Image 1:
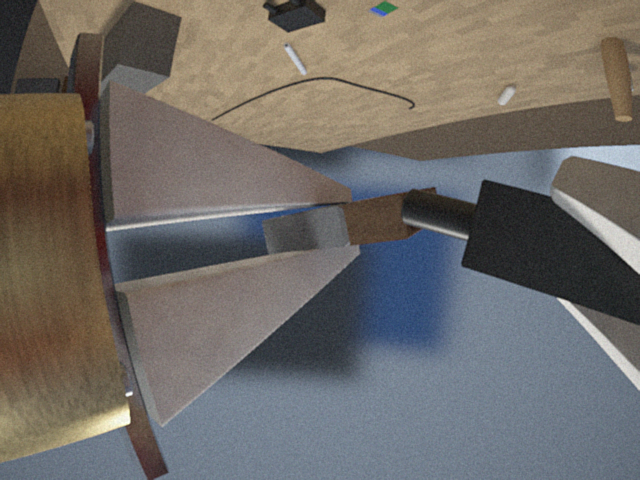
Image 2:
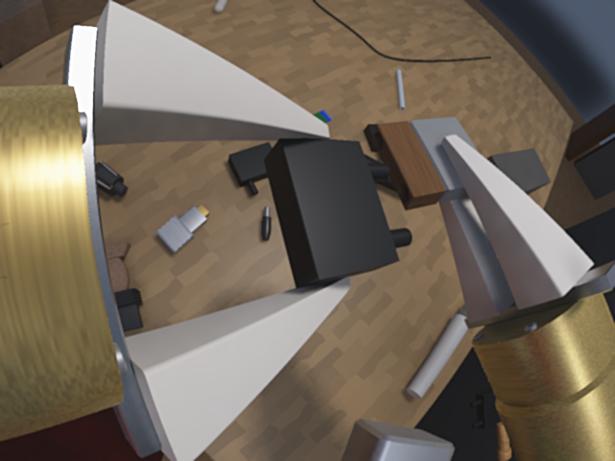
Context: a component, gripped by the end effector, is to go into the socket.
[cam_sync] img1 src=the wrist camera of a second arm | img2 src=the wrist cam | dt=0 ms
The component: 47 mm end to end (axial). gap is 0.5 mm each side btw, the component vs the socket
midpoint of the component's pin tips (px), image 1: (426, 210)
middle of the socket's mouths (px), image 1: (424, 208)
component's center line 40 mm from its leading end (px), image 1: (596, 260)
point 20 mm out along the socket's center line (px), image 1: (495, 197)
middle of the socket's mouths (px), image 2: (390, 165)
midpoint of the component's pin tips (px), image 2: (395, 203)
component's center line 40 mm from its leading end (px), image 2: (305, 210)
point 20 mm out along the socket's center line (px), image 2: (345, 173)
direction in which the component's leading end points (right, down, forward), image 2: [0.85, -0.10, 0.52]
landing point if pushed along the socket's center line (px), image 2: (406, 201)
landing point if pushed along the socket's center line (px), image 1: (406, 213)

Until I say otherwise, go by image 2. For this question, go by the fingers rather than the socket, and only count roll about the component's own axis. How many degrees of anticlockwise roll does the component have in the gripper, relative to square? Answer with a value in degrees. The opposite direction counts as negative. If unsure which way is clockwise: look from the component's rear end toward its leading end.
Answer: 18

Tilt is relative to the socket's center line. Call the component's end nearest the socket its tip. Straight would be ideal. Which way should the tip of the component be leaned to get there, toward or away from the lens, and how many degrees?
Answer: Toward the lens, 21°

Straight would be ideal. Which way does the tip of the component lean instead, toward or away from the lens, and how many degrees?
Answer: Away from the lens, 21°

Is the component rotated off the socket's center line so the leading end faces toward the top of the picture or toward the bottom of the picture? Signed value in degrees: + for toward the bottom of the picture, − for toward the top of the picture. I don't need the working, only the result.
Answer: 6

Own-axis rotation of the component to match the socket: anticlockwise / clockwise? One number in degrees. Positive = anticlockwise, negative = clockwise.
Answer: 11

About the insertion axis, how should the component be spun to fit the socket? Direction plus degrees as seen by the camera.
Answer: CCW 11°

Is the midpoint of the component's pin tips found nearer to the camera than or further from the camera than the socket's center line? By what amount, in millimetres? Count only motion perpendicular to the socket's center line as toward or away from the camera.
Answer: nearer, 7.8 mm

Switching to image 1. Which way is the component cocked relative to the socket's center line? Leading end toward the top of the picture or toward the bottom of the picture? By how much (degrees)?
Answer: up, 22 degrees

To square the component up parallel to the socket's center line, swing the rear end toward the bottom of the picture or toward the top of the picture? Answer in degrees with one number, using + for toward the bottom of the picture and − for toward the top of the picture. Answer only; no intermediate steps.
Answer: -22
